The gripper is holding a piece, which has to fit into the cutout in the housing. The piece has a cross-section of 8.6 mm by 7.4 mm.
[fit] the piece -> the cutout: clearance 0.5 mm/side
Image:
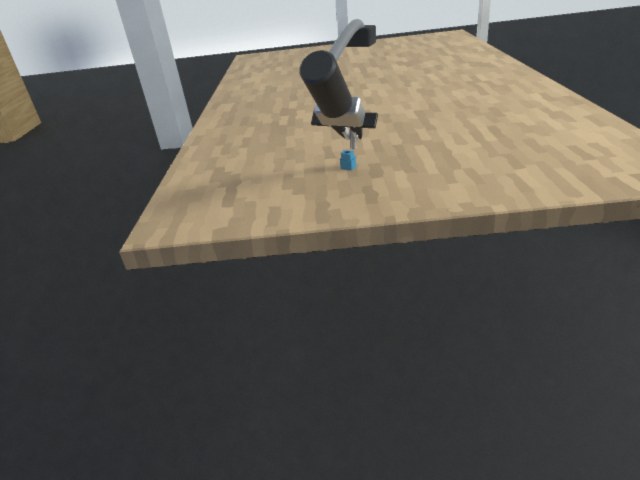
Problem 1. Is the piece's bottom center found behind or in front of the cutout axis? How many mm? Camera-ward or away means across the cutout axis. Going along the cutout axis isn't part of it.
Can't tell exactly from this view: somewhere between 11.0 mm in front and 5.0 mm behind. I'd look again from closer, or from another side.

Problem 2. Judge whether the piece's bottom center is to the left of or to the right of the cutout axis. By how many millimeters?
right, 9.5 mm

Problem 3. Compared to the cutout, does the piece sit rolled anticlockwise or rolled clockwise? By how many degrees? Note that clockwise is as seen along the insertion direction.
Unclear from this view: probably between 37.0° clockwise and 40.0° anticlockwise. A closer look or another angle would help.

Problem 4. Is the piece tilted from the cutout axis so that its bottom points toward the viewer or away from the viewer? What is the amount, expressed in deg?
Can't tell exactly from this view: probably between 35.0° toward and 7.0° away. I'd look again from closer, or from another side.

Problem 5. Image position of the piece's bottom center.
[353, 148]

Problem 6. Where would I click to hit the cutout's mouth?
[347, 152]

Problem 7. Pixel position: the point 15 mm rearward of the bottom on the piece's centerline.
[353, 138]

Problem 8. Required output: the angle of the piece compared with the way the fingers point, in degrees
43.2°

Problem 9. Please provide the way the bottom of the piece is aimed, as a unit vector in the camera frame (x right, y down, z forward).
[0.08, 0.84, 0.53]

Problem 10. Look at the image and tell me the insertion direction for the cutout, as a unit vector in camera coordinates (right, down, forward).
[0.10, 0.84, 0.54]

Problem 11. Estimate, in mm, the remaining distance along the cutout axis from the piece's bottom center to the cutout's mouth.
6.7 mm

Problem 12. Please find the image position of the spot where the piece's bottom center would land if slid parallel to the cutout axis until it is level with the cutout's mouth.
[354, 152]
